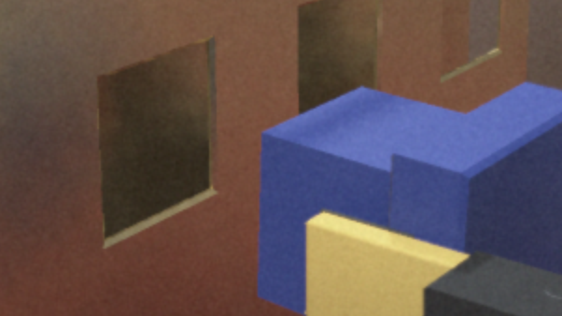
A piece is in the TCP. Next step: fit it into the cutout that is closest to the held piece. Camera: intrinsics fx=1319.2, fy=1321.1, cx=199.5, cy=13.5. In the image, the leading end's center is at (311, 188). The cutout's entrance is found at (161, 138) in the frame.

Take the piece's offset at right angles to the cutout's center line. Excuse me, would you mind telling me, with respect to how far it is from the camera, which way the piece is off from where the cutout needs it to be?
Too far from the camera

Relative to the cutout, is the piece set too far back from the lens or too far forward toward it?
Too far back from the lens, 6.1 mm.

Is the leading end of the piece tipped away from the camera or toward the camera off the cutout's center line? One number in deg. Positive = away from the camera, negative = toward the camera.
-1

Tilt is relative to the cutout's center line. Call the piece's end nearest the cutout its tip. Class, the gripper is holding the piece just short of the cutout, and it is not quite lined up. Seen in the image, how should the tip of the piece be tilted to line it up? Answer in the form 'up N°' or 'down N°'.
down 2°

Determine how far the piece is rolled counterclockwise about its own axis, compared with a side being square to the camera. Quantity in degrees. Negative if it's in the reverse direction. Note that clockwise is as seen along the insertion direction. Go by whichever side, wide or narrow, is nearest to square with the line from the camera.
+28
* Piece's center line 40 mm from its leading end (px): (503, 251)
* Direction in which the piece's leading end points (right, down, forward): [-0.77, -0.19, 0.61]

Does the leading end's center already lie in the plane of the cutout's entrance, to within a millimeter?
No
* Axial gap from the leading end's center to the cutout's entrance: 33.5 mm
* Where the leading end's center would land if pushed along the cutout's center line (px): (177, 150)
